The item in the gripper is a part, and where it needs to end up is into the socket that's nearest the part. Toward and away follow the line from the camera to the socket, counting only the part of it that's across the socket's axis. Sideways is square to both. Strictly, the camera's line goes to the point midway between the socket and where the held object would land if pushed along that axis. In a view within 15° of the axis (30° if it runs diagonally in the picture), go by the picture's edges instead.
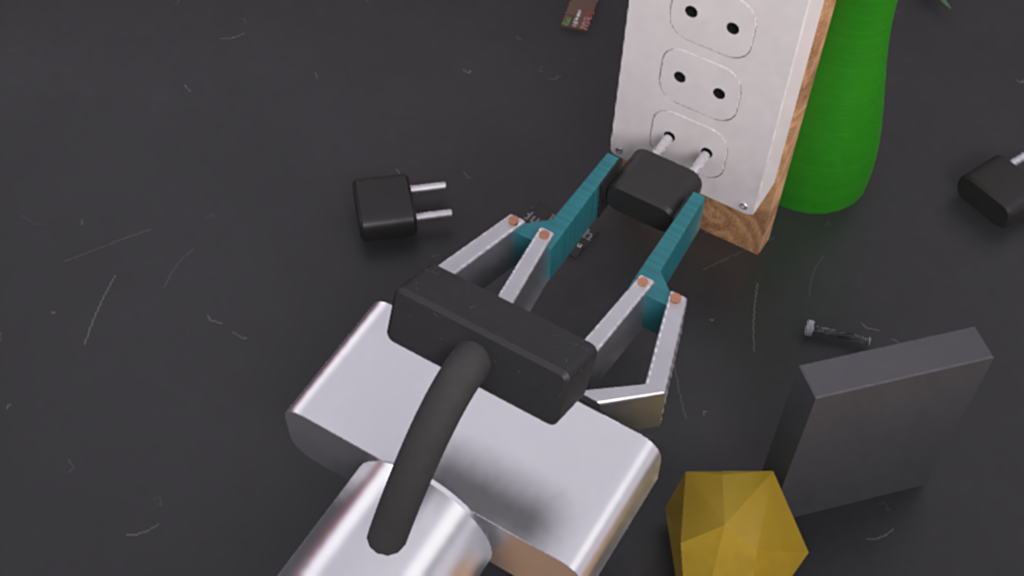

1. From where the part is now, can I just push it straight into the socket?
Yes. It's lined up and straight, so push it straight in.
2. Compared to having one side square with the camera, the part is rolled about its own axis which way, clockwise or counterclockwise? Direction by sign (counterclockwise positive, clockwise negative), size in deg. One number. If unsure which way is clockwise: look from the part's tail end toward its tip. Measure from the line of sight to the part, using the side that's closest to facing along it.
19
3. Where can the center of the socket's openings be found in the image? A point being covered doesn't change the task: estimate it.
[687, 144]
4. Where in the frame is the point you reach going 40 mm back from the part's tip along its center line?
[645, 200]
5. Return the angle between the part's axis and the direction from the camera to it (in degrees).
48°
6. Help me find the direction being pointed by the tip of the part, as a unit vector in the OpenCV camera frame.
[0.53, -0.65, 0.54]
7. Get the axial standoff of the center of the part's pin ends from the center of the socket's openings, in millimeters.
1 mm
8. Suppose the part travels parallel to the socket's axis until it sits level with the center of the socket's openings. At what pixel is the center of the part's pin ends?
[688, 144]
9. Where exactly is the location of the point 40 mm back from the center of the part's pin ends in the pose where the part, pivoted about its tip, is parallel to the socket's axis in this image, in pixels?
[646, 200]
